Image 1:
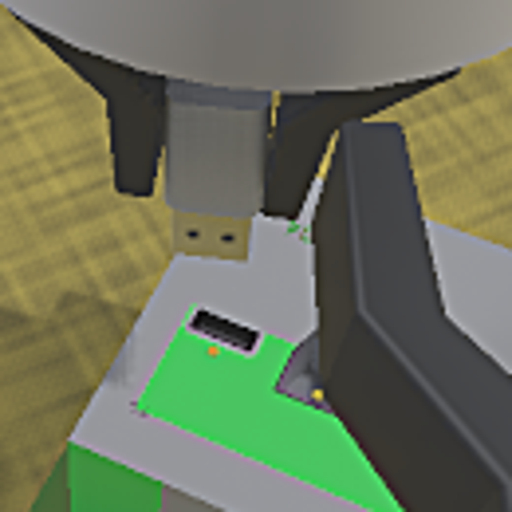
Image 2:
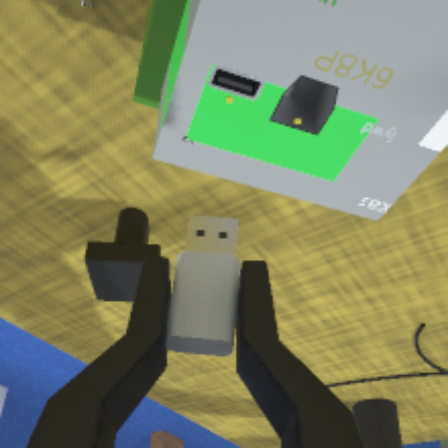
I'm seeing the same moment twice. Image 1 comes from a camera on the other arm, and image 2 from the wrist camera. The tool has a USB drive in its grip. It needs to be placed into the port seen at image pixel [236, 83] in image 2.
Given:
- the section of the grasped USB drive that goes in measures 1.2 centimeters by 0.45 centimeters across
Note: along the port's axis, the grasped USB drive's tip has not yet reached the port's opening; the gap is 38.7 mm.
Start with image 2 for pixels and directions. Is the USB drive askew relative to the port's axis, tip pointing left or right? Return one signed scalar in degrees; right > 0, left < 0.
2
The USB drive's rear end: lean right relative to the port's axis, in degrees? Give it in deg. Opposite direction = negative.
-2
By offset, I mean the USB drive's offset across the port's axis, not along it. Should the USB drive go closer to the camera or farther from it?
Closer
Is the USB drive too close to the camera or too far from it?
Too far
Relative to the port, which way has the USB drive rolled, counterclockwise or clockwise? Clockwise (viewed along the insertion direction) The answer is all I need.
counterclockwise
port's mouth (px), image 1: [224, 330]
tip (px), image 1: [211, 247]
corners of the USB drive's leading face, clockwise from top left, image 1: [175, 231], [251, 240], [248, 263], [170, 254]
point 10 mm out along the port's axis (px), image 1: [229, 299]
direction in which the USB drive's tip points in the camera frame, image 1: [0.04, 0.60, 0.80]
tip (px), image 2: [213, 222]
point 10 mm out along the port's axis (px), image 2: [235, 108]
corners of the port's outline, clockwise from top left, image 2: [217, 68], [261, 82], [254, 97], [211, 83]
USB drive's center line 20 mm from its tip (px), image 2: [205, 289]
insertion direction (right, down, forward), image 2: [0.05, -0.86, 0.50]
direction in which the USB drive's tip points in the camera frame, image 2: [0.10, -0.85, 0.51]
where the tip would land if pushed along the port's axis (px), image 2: [219, 116]
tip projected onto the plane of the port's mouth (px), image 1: [195, 376]
